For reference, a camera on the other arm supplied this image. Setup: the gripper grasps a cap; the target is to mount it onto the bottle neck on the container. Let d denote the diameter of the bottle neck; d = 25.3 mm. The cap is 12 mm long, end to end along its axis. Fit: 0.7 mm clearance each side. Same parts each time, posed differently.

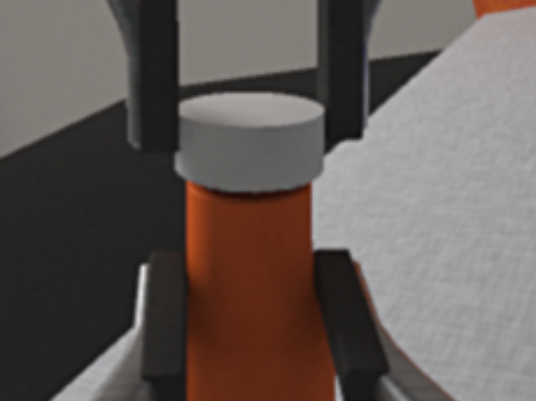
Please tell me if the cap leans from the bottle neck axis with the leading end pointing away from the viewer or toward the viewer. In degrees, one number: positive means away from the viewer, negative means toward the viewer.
0
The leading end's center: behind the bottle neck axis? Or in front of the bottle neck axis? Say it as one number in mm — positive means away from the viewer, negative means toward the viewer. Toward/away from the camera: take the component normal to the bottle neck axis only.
0
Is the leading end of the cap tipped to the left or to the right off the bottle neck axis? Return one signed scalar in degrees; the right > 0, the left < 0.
0
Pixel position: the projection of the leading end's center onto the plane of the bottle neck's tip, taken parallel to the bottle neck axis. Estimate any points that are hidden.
[249, 180]

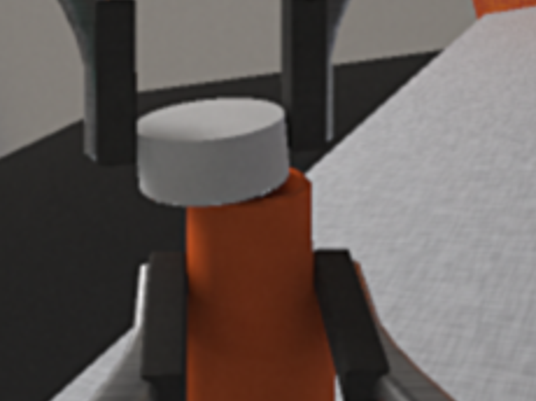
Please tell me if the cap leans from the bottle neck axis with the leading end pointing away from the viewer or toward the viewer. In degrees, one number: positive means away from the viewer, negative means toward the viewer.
1
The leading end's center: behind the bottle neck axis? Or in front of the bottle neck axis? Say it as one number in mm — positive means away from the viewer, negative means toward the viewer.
-2
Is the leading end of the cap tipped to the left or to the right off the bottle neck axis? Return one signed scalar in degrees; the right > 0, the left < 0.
5
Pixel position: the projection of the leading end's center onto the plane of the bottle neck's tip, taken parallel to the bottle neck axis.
[214, 184]

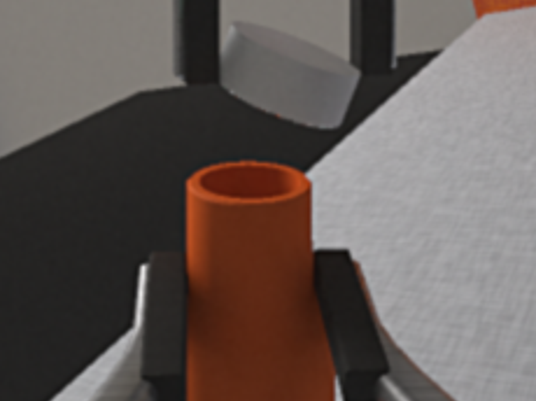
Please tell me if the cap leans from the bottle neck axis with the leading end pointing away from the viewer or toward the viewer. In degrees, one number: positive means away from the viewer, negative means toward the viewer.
3
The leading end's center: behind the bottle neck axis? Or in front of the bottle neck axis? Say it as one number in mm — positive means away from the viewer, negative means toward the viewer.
14
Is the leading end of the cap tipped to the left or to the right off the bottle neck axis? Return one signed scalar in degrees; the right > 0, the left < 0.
-21
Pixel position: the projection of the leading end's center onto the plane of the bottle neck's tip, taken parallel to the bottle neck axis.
[276, 160]

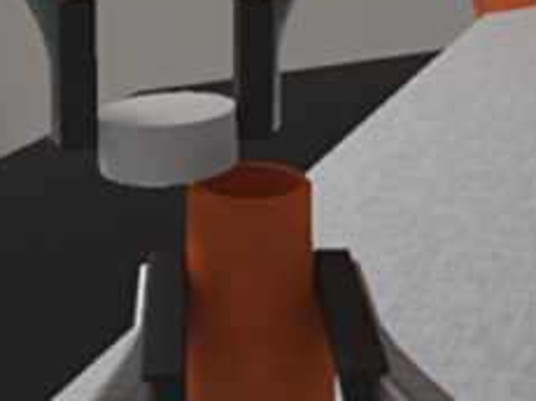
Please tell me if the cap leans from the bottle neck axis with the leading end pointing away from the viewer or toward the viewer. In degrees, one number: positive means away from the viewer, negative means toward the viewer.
1
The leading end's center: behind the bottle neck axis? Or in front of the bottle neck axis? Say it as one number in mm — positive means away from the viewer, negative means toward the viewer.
10
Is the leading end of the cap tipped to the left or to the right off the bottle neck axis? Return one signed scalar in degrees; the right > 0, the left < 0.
3
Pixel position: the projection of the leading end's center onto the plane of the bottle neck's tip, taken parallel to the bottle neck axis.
[169, 166]

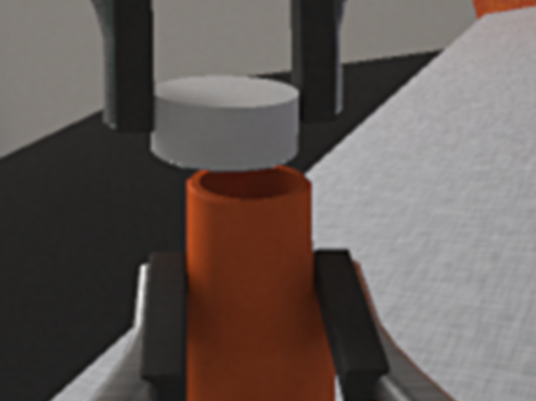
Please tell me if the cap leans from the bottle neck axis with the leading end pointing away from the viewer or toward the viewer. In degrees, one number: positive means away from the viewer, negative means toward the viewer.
1
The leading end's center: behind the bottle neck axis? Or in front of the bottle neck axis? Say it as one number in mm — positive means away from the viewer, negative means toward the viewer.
2
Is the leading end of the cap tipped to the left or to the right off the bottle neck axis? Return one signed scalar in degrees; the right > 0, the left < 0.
-1
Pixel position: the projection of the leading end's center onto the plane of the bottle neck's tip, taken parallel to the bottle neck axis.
[224, 177]

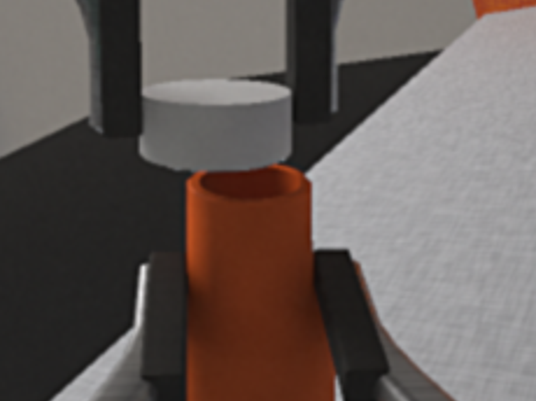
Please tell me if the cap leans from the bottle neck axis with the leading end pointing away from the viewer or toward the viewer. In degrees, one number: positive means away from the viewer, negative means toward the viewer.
-2
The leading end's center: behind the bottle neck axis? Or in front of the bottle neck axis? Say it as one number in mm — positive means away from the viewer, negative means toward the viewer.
-3
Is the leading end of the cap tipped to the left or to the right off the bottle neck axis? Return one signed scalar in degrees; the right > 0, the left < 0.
0
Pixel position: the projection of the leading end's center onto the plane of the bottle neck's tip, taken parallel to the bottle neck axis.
[215, 185]

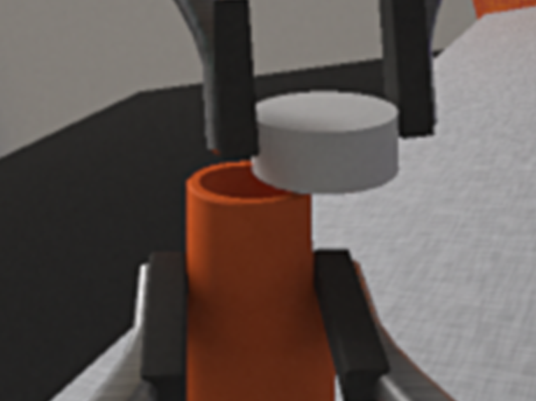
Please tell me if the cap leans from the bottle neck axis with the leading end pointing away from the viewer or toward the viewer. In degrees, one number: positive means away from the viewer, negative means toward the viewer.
2
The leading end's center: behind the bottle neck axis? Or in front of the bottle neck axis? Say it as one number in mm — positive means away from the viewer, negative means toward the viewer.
4
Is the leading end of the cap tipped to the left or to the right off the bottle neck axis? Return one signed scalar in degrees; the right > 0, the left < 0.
2
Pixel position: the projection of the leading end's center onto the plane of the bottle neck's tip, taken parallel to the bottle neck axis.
[324, 175]

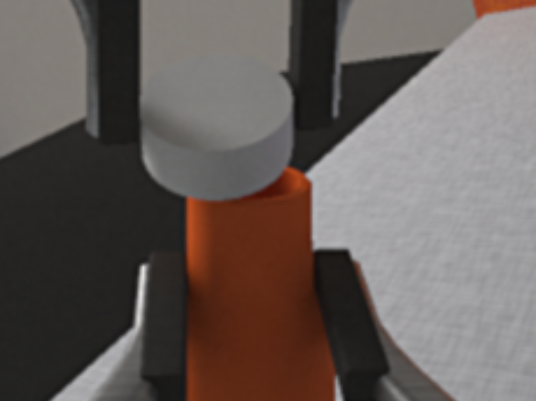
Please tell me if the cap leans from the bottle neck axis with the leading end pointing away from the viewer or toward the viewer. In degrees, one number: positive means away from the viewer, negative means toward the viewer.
26
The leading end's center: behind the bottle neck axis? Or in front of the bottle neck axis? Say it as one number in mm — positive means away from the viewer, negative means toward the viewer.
-1
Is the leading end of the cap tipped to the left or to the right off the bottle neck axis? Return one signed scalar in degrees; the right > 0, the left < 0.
2
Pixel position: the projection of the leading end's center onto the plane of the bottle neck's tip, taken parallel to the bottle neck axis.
[217, 182]
